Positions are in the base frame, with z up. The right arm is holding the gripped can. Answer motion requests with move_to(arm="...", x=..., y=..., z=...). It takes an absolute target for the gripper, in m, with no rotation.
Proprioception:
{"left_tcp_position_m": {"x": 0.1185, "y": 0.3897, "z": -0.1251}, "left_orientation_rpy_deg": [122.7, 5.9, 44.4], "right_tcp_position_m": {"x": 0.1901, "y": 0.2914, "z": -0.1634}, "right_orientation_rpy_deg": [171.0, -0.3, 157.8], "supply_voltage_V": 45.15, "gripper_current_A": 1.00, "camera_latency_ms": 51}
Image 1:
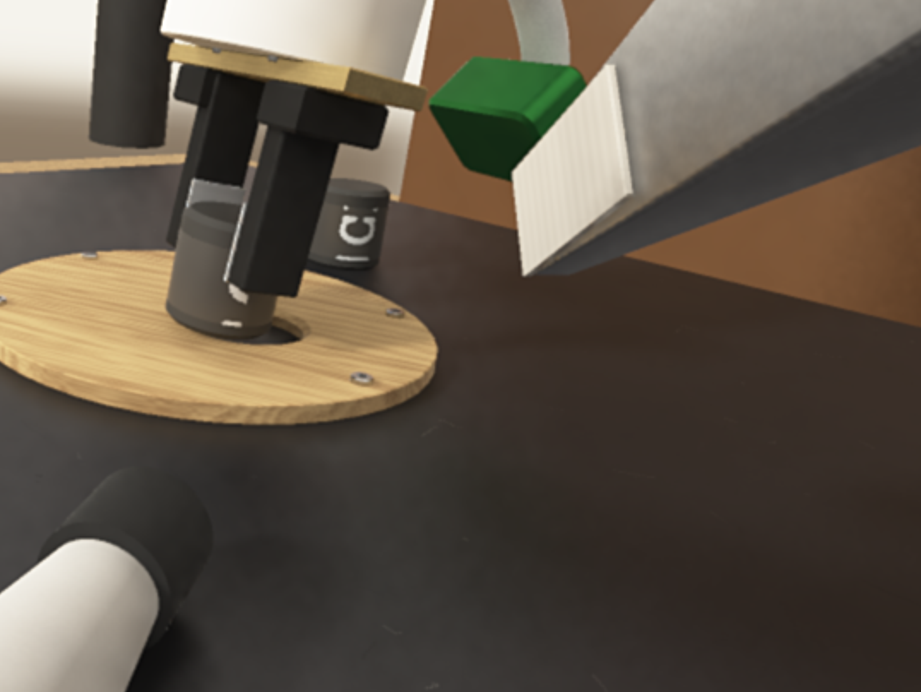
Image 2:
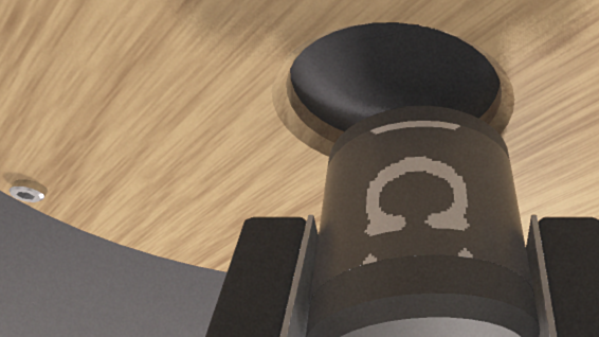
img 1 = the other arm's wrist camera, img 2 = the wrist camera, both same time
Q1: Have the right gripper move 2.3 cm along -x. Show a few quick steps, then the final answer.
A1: Now at {"x": 0.1901, "y": 0.2914, "z": -0.1634}
Move by {"x": -0.0230, "y": 0.0000, "z": 0.0000}
x: 0.1901 - 0.0230 = 0.1671
y: 0.2914 + 0.0000 = 0.2914
z: -0.1634 + 0.0000 = -0.1634
Answer: move_to(arm="right", x=0.1671, y=0.2914, z=-0.1634)
